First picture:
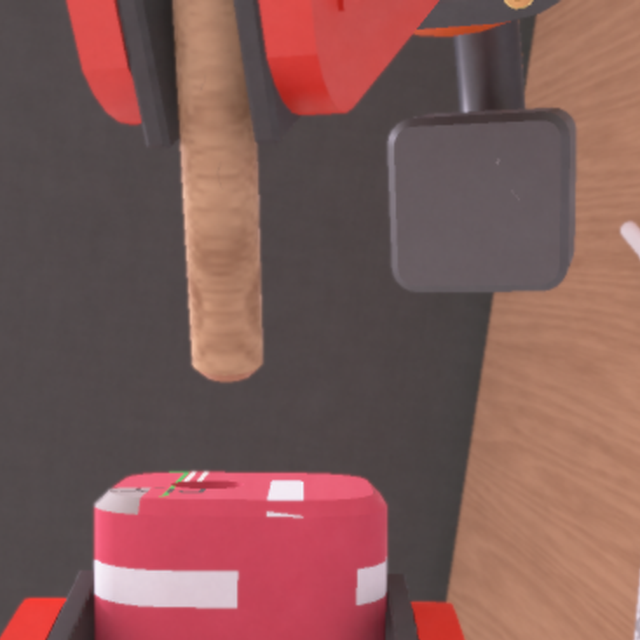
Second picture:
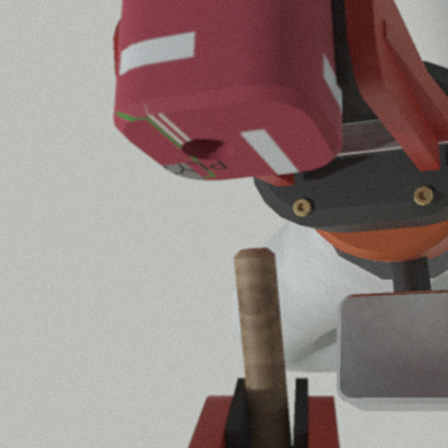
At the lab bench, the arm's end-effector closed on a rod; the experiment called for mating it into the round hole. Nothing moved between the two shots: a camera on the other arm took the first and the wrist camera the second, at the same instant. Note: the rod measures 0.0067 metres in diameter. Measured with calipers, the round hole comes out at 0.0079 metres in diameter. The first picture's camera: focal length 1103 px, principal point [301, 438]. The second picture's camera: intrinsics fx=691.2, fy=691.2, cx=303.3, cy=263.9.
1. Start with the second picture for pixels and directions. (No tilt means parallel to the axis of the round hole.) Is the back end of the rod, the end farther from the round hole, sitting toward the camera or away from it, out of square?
Away from it

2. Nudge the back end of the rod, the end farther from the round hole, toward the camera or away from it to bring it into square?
Toward the camera

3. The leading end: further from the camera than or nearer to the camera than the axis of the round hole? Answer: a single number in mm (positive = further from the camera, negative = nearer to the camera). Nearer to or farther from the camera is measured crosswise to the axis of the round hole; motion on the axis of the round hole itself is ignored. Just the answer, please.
+10.0

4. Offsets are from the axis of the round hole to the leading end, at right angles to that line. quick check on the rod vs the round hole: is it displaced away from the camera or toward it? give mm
away from the camera, 10.0 mm

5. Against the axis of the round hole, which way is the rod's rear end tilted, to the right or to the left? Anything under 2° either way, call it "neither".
right

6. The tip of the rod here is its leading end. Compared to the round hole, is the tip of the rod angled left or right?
Left.

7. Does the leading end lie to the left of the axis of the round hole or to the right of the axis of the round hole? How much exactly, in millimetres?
7.5 mm right
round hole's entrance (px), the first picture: [207, 484]
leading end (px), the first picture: [228, 372]
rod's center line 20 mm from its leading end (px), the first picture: [219, 162]
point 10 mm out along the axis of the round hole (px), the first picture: [208, 391]
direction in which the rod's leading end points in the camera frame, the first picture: [0.01, 0.90, 0.43]
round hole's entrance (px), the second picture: [207, 149]
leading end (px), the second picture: [253, 248]
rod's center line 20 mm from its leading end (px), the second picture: [265, 371]
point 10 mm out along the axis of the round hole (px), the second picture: [205, 214]
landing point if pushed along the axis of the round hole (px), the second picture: [255, 176]
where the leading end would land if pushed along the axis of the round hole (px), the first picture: [227, 499]
